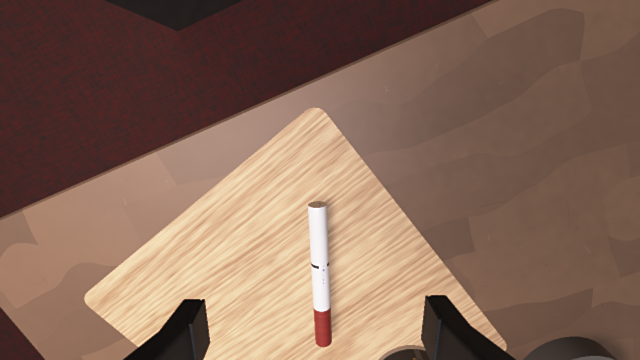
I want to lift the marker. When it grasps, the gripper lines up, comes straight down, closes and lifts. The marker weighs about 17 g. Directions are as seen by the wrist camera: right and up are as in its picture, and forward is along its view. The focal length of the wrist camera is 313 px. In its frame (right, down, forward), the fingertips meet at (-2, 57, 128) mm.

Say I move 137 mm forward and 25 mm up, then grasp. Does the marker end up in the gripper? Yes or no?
Yes

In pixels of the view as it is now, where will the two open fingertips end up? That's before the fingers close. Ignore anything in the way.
(266, 217) and (369, 216)

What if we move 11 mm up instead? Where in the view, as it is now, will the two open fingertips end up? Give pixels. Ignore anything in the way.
(208, 294) and (422, 291)

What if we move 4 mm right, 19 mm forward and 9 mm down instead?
(230, 321) and (417, 318)
